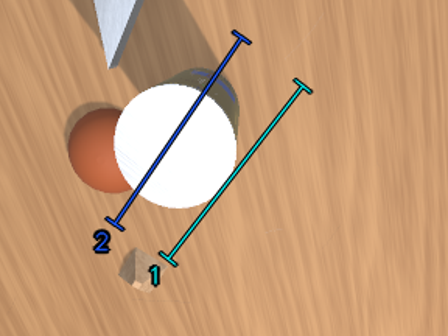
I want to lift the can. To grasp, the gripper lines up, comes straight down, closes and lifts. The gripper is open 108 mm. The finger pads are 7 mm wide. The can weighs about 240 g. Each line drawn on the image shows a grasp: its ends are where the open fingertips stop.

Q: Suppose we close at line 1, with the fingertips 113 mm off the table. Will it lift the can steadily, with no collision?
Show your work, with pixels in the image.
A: Open fingertips: (168, 258) and (302, 86)
Way in: clear.
The fingers overlap it by 21 mm from their tips.
They meet a corner or a slope.
That's too steep for friction to hold.
Answer: No
